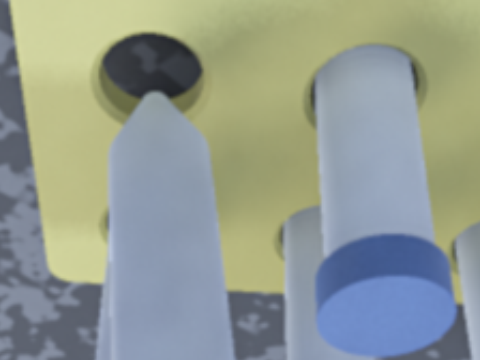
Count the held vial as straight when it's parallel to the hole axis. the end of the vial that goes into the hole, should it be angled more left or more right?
right
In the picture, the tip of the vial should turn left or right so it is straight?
right
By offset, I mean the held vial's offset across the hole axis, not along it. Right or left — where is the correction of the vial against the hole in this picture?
Left
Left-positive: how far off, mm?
-0.9 mm
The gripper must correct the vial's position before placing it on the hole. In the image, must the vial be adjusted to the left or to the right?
To the left
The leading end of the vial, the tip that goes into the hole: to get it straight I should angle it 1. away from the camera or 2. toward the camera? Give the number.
2
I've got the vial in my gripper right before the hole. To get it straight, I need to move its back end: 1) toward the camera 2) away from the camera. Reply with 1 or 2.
2
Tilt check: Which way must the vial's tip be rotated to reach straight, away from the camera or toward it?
The tip must be rotated 5° toward the camera.
